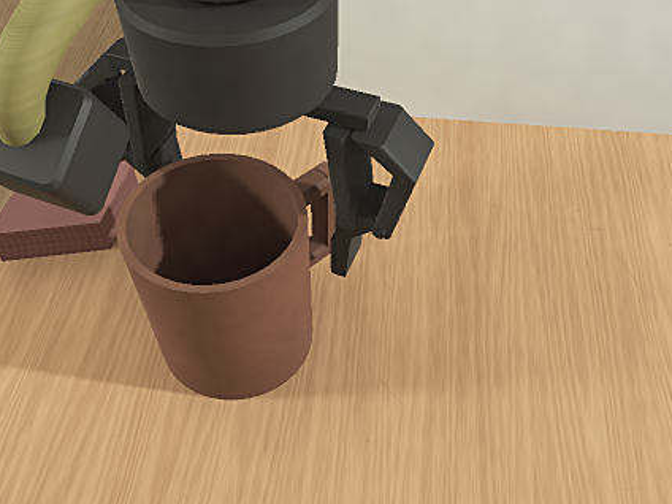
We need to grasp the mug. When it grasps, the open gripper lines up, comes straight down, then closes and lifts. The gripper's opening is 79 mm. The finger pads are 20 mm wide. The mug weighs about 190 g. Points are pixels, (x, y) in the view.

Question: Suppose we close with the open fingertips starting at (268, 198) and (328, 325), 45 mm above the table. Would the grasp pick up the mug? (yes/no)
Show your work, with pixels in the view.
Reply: Way in: clear.
The fingers overlap it by 36 mm from their tips.
Width at the pads: 51 mm
Once gripped, the pads press on it head-on.
Weight: about 190 g
Center of mass: (239, 283), 26 mm horizontally from the middle of where it's gripped
The pads can hold that.
Answer: yes
